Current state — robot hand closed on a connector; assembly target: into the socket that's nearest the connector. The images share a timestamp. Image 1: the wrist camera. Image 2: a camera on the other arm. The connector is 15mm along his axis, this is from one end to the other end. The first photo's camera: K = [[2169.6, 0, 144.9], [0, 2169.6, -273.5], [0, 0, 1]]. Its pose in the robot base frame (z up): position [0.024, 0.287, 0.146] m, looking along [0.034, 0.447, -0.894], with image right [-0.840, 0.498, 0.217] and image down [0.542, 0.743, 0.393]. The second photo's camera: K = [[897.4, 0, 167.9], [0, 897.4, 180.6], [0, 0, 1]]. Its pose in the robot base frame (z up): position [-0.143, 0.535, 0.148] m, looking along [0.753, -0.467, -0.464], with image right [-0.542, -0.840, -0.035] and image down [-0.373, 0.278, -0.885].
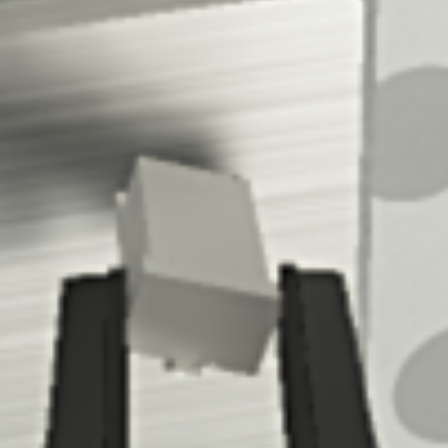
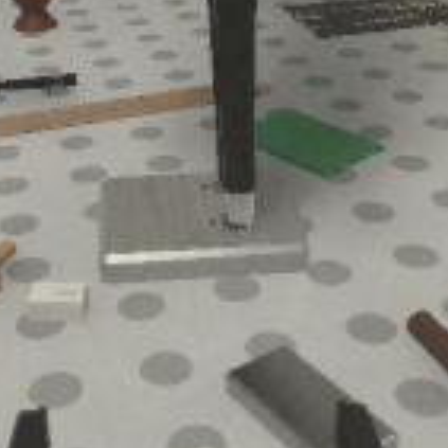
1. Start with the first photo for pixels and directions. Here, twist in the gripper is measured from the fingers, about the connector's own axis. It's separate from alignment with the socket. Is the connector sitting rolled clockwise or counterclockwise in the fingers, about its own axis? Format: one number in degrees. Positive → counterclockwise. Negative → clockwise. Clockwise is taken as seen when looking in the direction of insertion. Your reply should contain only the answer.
-18
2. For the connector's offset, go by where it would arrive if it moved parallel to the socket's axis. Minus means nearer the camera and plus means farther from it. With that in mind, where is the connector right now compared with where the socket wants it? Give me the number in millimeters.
-2.5 mm
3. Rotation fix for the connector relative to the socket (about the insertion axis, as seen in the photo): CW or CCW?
CCW
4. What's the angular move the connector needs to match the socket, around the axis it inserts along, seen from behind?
18 degrees counterclockwise
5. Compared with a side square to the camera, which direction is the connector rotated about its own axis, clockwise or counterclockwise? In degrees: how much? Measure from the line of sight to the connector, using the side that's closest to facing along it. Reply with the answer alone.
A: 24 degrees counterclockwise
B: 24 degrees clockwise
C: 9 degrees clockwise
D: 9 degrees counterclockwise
B
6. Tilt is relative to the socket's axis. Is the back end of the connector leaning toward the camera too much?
Yes
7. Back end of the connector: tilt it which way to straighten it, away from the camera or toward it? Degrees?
Away from the camera, 4°
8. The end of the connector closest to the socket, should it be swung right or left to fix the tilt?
It should be swung left.
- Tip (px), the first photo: [182, 200]
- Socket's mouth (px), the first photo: [179, 221]
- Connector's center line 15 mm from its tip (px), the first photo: [200, 322]
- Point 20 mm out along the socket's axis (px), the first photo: [244, 390]
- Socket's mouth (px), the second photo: [233, 221]
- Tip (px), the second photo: [241, 219]
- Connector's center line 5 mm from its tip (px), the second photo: [241, 203]
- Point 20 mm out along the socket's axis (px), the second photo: [233, 163]
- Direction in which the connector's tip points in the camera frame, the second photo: [0.02, 0.94, 0.33]
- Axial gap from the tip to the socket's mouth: 0.8 mm
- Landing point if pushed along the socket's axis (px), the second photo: [241, 221]
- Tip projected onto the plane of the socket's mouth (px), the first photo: [179, 194]
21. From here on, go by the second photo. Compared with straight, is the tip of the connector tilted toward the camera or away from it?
The tip is tilted 8° toward the camera.
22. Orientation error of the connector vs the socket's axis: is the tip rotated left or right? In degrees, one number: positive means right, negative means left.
0
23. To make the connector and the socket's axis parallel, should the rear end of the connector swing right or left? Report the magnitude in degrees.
0 degrees
